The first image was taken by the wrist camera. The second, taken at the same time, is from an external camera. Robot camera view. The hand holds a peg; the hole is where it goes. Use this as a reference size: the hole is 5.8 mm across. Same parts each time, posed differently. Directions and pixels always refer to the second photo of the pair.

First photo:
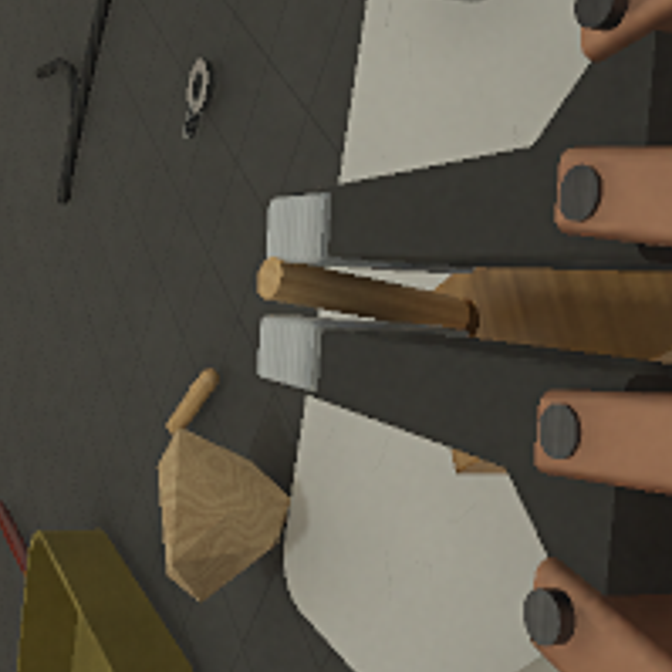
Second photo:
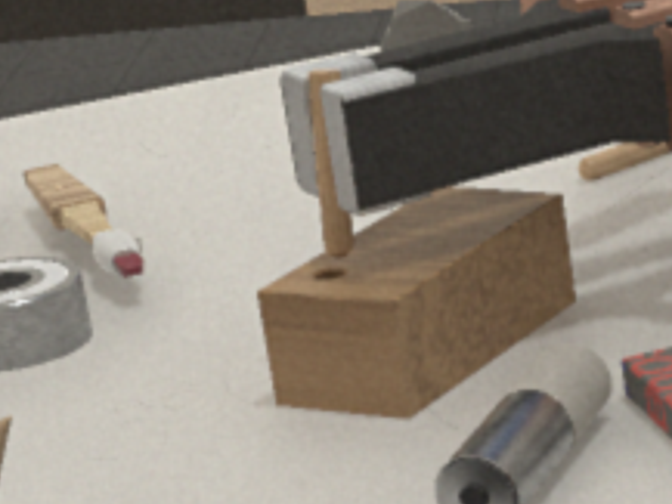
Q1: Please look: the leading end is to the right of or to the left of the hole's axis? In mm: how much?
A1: right, 2.2 mm

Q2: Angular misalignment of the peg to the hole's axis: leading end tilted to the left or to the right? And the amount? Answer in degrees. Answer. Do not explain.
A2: left, 4°

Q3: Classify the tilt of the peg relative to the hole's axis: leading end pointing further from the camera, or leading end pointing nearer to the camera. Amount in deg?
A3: nearer, 9°
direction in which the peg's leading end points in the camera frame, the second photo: [0.03, 0.97, 0.23]

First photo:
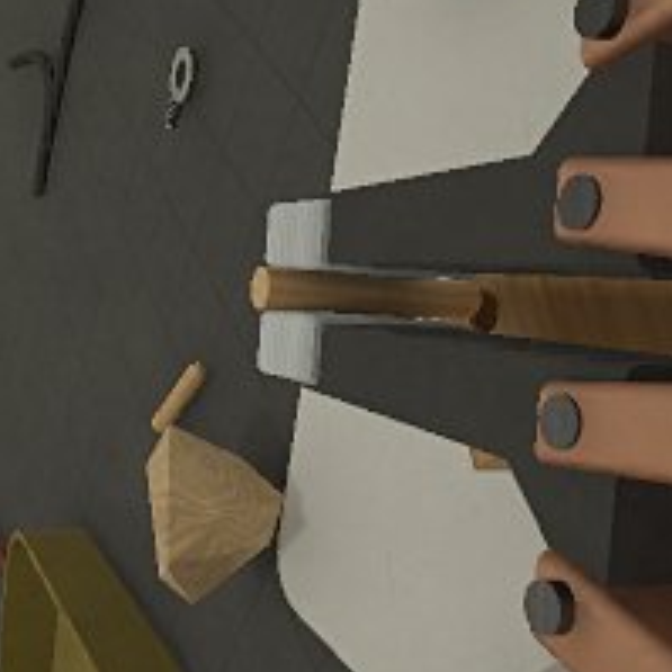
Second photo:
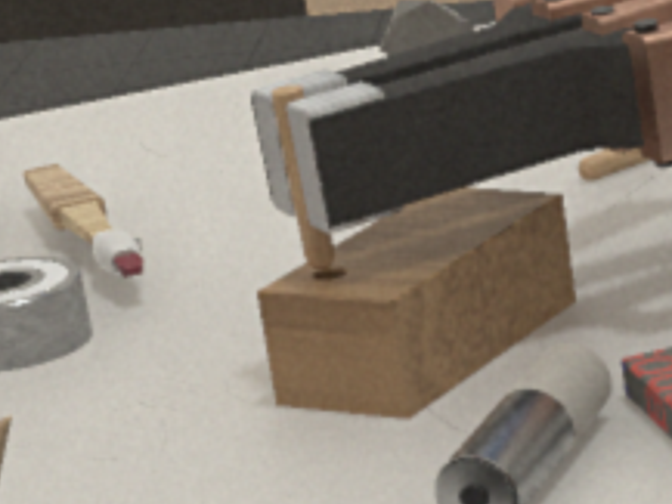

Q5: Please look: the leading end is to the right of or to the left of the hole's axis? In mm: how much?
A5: left, 1.1 mm

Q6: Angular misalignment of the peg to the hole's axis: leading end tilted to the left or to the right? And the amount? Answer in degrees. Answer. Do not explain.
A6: right, 2°

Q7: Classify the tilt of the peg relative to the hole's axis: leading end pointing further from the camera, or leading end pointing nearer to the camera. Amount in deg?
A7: 0°
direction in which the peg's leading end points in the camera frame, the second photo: [0.10, 0.91, 0.41]

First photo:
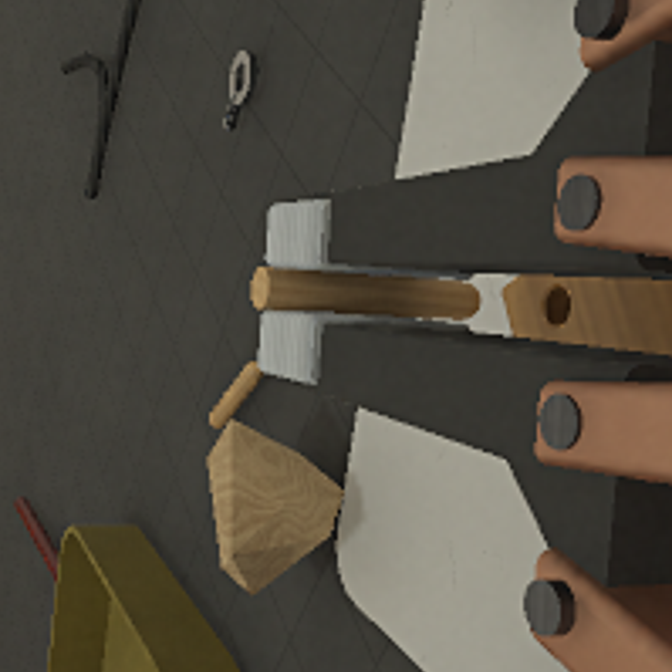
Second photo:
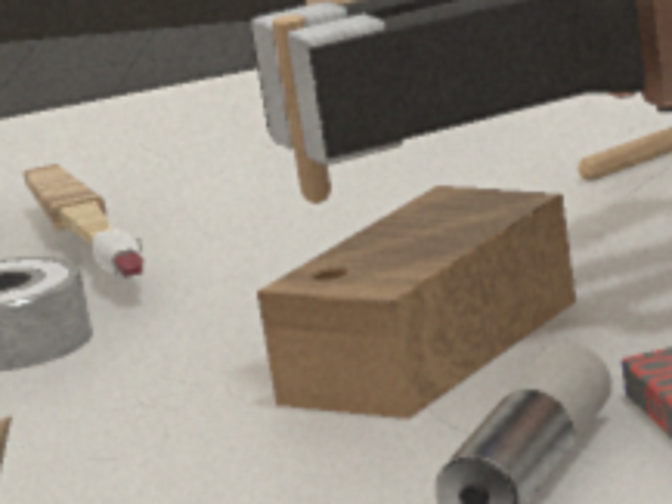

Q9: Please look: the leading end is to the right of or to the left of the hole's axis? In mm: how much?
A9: 0.0 mm

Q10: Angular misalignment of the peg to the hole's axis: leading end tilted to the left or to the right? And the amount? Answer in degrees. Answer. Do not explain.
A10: 0°

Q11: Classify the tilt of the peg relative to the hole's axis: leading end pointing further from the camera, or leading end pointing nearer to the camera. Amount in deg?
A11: 0°
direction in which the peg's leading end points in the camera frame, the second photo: [0.07, 0.92, 0.39]

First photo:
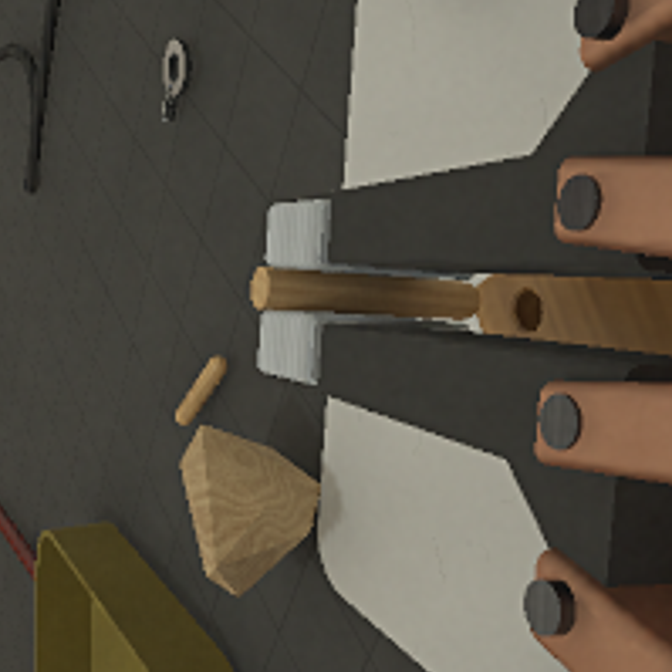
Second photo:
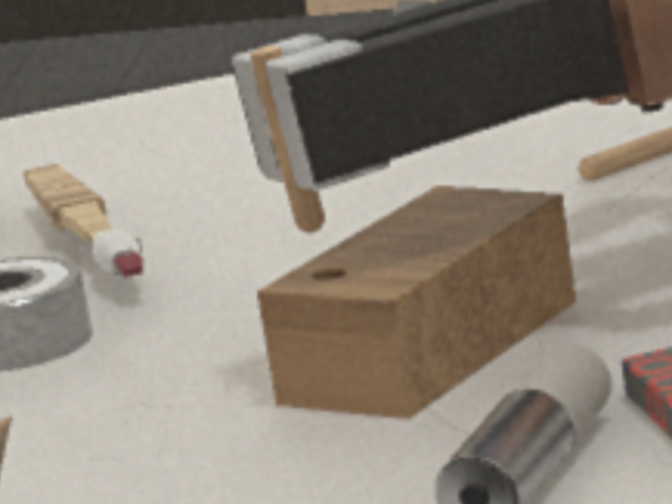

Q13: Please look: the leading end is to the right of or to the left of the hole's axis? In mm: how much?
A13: left, 1.7 mm

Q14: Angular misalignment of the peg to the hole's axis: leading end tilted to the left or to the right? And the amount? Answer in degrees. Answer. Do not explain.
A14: right, 5°

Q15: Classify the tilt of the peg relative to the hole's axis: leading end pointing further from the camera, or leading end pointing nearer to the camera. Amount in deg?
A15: nearer, 4°
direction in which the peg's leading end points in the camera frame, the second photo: [0.17, 0.92, 0.35]

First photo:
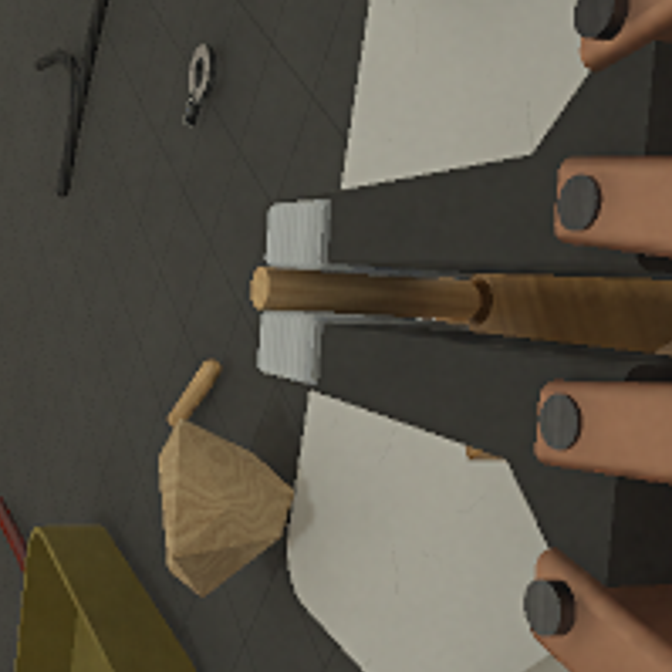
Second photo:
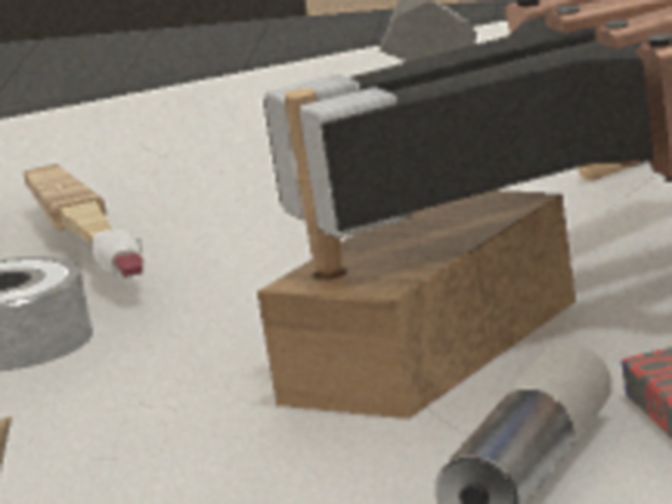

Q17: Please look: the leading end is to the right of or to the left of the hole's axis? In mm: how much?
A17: 0.0 mm

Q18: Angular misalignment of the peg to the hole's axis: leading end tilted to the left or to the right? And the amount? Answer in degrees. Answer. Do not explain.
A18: 0°

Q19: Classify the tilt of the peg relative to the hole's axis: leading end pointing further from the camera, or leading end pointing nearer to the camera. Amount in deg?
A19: 0°
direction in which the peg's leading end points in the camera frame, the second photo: [0.07, 0.92, 0.39]

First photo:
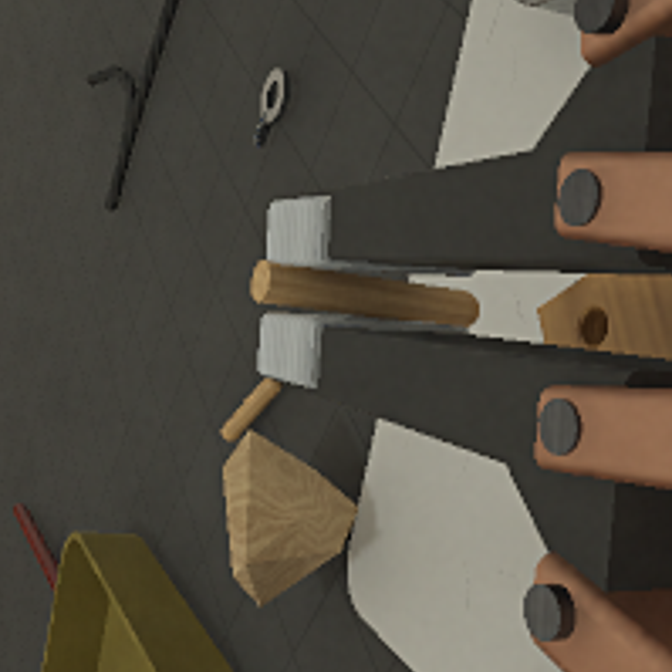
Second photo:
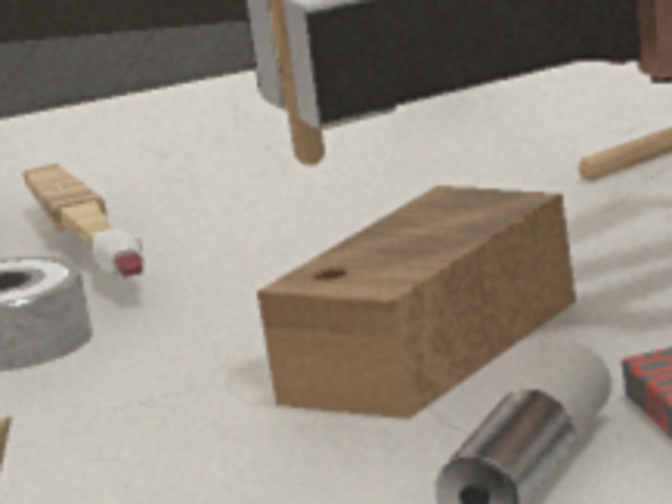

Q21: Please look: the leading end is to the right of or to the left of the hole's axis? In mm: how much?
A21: 0.0 mm

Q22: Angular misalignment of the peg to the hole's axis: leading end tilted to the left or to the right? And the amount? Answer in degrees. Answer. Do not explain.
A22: 0°

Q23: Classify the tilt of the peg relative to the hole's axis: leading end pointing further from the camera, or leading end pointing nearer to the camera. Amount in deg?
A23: 0°
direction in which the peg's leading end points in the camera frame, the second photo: [0.07, 0.92, 0.39]
